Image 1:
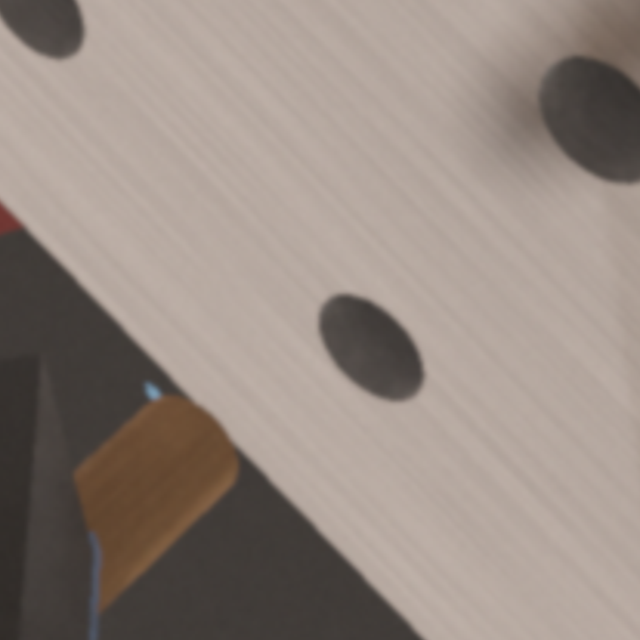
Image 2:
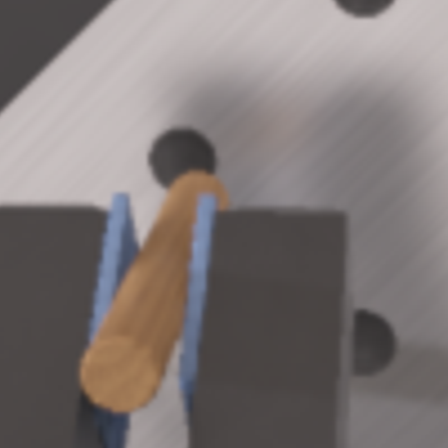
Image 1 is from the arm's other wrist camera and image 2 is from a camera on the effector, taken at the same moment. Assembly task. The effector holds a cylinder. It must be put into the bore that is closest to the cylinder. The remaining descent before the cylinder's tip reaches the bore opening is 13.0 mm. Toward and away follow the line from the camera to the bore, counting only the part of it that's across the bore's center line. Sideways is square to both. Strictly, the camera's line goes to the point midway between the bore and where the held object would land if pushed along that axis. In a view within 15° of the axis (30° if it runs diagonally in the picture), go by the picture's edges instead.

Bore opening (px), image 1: (370, 348)
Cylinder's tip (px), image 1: (193, 440)
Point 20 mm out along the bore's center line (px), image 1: (107, 602)
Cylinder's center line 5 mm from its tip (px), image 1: (128, 502)
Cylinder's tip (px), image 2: (199, 200)
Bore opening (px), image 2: (182, 160)
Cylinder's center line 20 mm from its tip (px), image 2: (163, 281)
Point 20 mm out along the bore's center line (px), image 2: (129, 211)
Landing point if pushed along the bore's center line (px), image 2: (228, 168)
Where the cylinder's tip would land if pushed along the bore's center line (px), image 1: (363, 280)
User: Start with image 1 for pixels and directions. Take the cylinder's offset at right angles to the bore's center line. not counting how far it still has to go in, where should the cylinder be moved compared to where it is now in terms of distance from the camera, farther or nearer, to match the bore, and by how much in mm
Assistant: farther, 3.4 mm
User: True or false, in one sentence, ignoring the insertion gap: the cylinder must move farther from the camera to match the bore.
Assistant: True, it must move farther from the camera.
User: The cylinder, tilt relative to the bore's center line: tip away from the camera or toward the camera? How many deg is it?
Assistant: Away, 5.8°
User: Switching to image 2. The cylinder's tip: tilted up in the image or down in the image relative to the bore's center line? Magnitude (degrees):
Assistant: Up, 4.2°
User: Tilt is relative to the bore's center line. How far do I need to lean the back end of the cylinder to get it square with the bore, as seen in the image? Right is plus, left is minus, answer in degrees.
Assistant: -3.9°
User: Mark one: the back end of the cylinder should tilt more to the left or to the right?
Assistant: left
